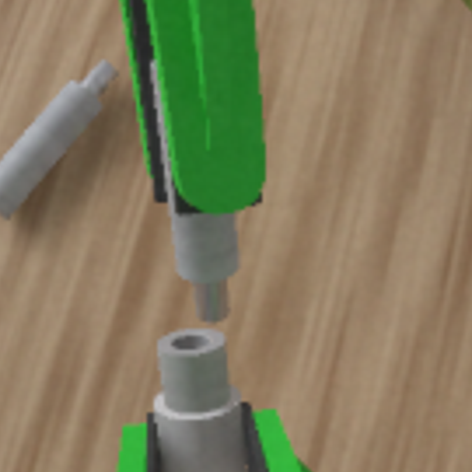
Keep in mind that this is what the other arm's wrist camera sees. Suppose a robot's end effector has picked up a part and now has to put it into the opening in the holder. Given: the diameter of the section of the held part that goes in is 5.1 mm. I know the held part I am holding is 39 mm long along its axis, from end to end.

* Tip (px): [213, 314]
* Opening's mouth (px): [190, 341]
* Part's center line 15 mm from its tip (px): [203, 224]
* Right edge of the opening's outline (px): [210, 339]
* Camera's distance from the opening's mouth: 14.3 cm
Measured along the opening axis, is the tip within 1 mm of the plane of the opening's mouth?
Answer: Yes
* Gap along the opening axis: 0.6 mm
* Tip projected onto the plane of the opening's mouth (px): [213, 318]
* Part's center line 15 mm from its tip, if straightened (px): [203, 217]
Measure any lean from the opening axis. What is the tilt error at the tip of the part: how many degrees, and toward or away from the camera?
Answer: 10° away from the camera
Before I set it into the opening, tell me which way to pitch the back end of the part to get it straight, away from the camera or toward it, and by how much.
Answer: Away from the camera by 10°
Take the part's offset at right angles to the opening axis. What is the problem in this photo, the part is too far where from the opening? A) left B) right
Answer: B
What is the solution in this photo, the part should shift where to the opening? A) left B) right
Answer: A
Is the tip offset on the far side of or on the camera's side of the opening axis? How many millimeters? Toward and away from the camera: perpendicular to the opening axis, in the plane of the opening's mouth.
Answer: Far side, 8.2 mm
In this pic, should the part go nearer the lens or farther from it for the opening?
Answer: Nearer
